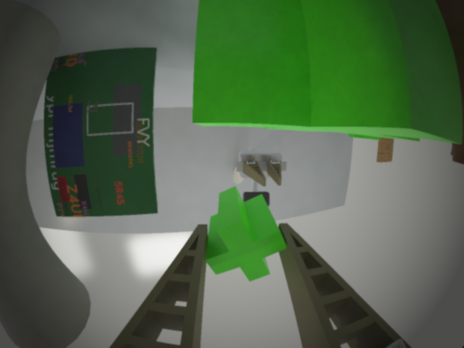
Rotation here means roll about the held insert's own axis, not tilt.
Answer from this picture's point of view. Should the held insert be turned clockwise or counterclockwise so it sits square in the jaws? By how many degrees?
Clockwise, 26 deg
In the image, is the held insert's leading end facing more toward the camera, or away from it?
Away
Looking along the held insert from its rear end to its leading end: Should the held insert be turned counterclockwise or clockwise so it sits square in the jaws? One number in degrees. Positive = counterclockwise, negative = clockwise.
-26
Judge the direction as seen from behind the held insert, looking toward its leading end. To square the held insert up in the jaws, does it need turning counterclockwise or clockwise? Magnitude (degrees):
Clockwise, 26 deg
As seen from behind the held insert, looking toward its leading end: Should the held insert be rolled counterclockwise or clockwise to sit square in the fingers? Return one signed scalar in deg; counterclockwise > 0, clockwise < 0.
-26
